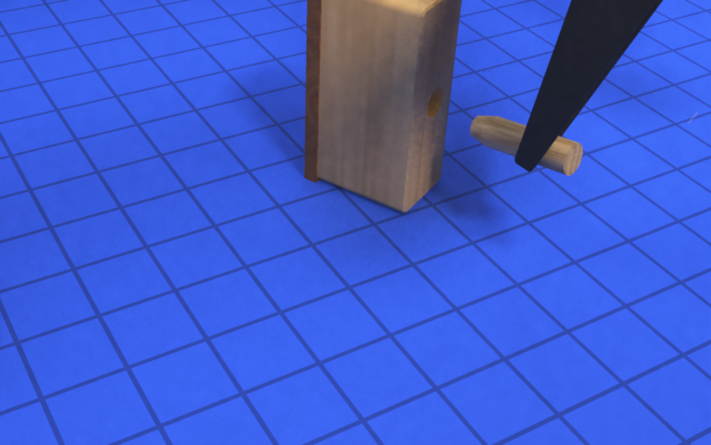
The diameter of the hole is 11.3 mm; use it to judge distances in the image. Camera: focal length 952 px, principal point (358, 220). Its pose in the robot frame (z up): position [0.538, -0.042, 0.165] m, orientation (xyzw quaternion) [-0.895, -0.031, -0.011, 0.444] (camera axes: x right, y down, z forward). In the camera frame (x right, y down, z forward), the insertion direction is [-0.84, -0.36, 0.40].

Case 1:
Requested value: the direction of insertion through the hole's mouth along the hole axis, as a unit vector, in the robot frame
[-0.87, 0.50, 0.00]

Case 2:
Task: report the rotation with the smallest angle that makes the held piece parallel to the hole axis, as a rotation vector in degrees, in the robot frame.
[4, 7, 11]

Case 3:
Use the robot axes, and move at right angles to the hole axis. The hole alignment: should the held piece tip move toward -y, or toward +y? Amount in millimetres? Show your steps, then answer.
Move toward the bottom of the picture ≈ -2.9 mm, along [-0.27, -0.47, -0.84]
Move further from the camera ≈ 5.3 mm, along [0.42, 0.73, -0.54]
y: -2.9 × -0.47 + 5.3 × 0.73 = 5.2 mm
=> +y, 5.2 mm

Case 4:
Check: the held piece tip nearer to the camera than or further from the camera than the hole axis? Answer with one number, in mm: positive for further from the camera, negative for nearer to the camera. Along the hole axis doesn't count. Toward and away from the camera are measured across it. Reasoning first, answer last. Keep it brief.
Tip at (476, 126), hole at (435, 102)
Gap along the axis ≈ 19.0 mm
Pushed straight in, it lands at (426, 108)
Its miss has a component of 5.9 px nearer to the camera
Scale that way ≈ 1.11 px/mm
Offset = 5.9 / 1.11 = 5.3 mm
=> -5.3

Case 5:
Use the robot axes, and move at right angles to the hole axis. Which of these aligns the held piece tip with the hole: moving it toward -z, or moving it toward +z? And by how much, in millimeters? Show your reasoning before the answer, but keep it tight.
Move toward the bottom of the picture ≈ -2.9 mm, along [-0.27, -0.47, -0.84]
Move further from the camera ≈ 5.3 mm, along [0.42, 0.73, -0.54]
z: -2.9 × -0.84 + 5.3 × -0.54 = -0.4 mm
=> -z, 0.4 mm

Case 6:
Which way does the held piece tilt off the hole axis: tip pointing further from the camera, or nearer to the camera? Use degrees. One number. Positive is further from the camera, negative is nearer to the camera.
13

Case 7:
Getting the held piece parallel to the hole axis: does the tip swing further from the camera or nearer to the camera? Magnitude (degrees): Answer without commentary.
nearer, 13 deg

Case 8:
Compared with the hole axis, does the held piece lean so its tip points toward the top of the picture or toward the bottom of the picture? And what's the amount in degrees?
down, 1 deg

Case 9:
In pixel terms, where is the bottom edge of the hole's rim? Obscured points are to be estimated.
(429, 117)

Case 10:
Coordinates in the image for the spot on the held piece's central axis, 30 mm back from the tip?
(553, 152)

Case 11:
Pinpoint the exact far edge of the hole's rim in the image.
(440, 104)

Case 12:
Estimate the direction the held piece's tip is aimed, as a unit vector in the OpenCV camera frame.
[-0.72, -0.33, 0.60]

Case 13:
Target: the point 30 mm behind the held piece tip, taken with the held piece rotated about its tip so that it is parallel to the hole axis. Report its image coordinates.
(560, 156)
